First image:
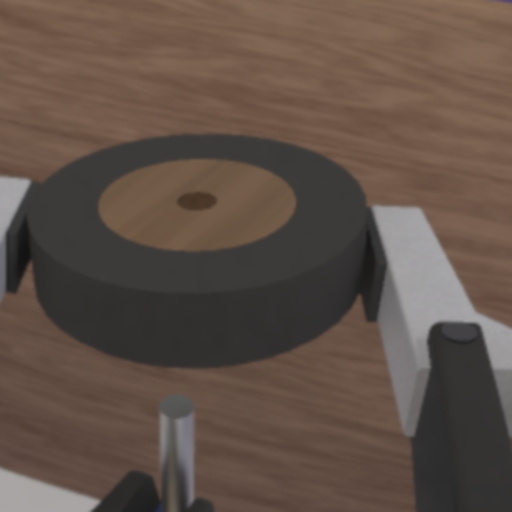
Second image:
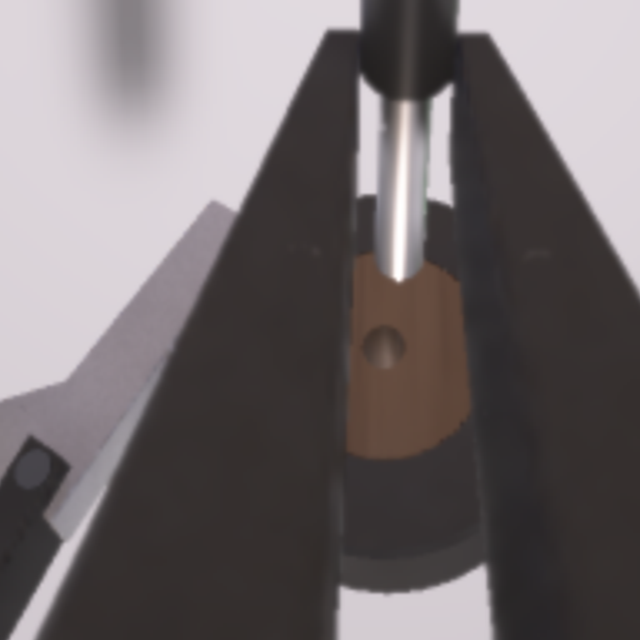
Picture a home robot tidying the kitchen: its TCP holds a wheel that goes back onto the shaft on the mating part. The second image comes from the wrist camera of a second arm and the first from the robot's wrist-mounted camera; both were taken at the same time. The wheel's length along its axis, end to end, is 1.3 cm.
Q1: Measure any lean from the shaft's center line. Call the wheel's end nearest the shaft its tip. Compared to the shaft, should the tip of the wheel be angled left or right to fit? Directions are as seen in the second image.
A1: Right.
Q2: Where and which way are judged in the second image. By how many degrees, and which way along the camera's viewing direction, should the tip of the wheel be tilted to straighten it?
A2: 4.6° away from the camera
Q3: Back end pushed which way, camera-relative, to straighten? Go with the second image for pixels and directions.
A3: Toward the camera.
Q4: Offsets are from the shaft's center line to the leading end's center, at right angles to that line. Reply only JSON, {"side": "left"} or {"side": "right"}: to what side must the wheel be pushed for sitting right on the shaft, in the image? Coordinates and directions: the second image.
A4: {"side": "right"}
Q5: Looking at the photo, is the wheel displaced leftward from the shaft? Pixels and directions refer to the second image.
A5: Yes
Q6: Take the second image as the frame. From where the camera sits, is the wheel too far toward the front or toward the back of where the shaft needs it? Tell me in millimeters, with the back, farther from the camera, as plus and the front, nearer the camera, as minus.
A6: +5 mm
